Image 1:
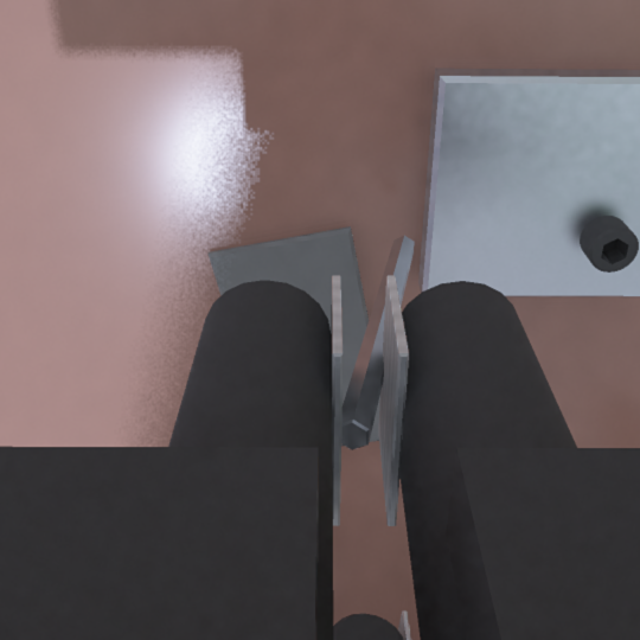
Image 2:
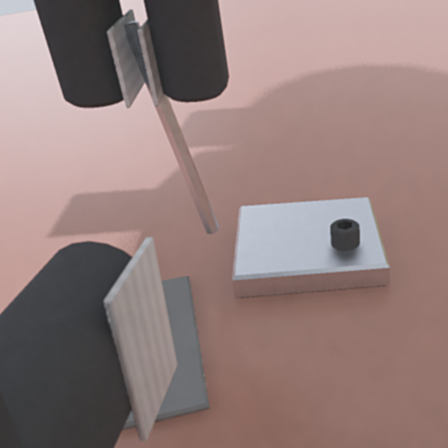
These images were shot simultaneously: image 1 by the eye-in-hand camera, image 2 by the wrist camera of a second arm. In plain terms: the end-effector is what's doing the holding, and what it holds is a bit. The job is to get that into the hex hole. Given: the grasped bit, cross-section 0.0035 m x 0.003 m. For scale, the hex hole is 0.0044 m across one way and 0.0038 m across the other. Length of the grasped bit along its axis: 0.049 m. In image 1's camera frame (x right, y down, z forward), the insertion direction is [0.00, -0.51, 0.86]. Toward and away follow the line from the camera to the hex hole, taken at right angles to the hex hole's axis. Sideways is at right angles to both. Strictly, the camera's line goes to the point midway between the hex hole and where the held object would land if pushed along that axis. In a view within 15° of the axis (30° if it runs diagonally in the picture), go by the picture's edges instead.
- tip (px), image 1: (403, 245)
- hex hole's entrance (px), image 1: (614, 251)
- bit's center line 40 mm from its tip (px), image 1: (365, 386)
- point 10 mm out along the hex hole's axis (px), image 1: (639, 282)
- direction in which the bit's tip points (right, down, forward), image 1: [0.18, -0.45, 0.88]
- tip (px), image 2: (213, 231)
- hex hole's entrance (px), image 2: (344, 225)
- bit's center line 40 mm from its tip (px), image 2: (147, 66)
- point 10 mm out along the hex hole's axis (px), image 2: (343, 188)
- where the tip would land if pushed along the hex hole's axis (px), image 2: (213, 232)
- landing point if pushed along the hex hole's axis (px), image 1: (403, 244)

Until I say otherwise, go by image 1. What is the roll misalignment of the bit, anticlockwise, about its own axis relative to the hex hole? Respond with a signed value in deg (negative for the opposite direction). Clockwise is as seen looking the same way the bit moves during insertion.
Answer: 0.0

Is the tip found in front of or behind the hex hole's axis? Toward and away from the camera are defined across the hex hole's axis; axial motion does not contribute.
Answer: in front

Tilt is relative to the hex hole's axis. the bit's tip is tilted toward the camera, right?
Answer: no

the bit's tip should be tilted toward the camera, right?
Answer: yes

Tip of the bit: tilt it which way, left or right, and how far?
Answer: 7.5° to the left

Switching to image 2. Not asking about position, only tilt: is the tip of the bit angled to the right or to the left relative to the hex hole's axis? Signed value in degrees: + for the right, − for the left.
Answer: 10.7

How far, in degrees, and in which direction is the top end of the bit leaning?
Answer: 10.7° to the left

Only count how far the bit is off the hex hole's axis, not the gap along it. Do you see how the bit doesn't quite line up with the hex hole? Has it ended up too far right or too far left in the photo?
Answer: It's ended up too far left.
